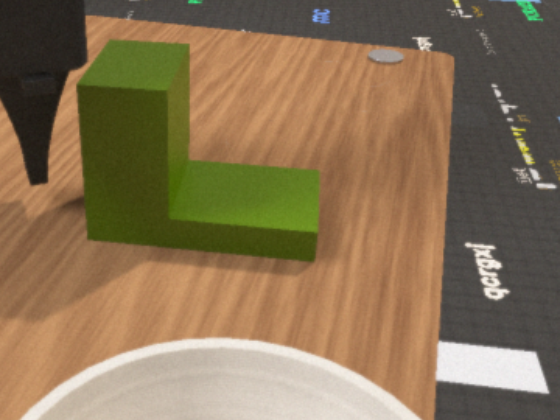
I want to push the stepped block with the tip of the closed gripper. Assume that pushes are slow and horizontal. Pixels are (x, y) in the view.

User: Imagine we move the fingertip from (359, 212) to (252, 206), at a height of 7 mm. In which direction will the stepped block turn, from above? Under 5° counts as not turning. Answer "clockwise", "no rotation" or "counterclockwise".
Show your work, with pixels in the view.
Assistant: In the view, it goes mostly left.
The center of mass is at (167, 158). Projected to the push's height, it's at (167, 201).
The push's line passes through the center of mass.
Pushing left, through the center of mass, slides it with almost no turn.
Answer: no rotation
